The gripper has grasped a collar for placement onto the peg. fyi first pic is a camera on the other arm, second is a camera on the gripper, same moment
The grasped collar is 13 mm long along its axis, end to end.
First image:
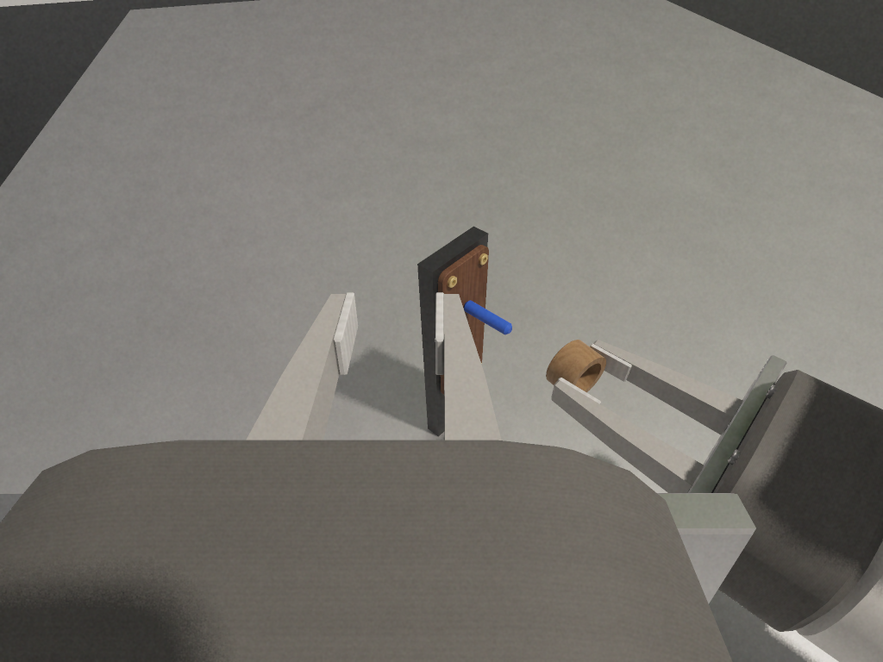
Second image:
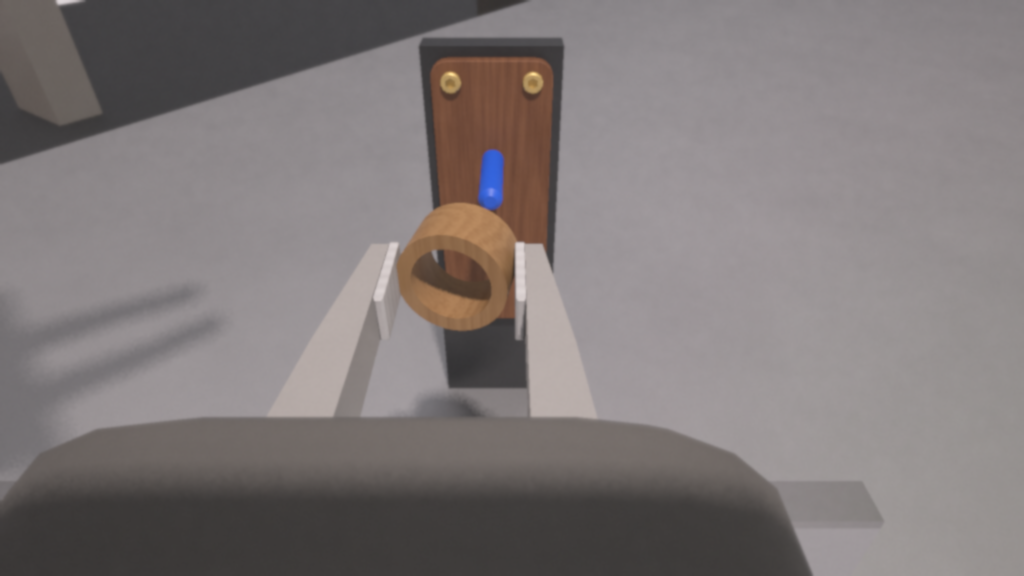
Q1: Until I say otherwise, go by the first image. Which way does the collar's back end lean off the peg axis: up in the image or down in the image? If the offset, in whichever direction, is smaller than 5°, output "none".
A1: down
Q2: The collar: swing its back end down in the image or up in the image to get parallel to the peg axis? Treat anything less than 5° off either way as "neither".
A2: up
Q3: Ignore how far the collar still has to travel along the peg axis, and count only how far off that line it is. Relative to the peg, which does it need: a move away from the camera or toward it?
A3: away
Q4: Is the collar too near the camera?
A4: Yes
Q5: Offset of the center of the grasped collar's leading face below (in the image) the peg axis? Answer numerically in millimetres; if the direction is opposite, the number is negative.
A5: 0
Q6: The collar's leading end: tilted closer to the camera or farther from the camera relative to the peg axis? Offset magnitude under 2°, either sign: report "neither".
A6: farther
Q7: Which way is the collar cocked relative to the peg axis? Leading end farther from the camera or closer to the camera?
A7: farther
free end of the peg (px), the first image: (510, 330)
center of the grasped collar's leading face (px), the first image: (564, 360)
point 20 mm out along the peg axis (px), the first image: (546, 351)
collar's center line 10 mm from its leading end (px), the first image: (582, 374)
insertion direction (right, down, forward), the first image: [-0.74, -0.47, 0.48]
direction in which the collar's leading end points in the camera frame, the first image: [-0.60, -0.55, 0.58]
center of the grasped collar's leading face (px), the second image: (467, 250)
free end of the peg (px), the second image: (490, 201)
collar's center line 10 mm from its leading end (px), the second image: (454, 276)
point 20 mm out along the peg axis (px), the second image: (487, 243)
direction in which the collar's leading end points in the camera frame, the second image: [0.19, -0.57, 0.80]
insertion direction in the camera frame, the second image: [0.00, -0.59, 0.81]
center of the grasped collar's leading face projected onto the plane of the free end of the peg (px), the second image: (475, 183)
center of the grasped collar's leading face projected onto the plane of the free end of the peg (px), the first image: (506, 327)
